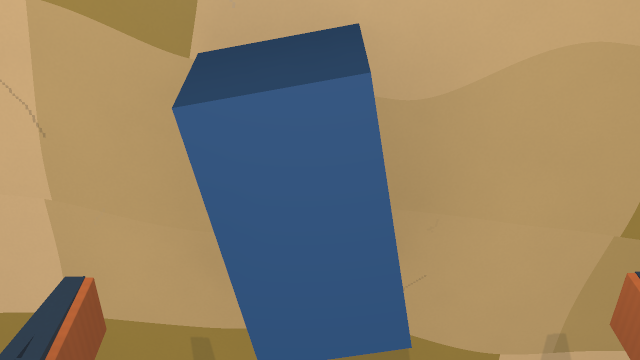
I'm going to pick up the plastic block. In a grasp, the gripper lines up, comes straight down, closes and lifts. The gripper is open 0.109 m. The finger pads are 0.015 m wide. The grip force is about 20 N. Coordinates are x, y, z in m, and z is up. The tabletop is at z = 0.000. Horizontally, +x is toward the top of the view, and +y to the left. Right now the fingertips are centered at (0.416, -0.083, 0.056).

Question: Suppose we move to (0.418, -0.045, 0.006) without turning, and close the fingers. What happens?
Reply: It's held firmly, and lifts cleanly.
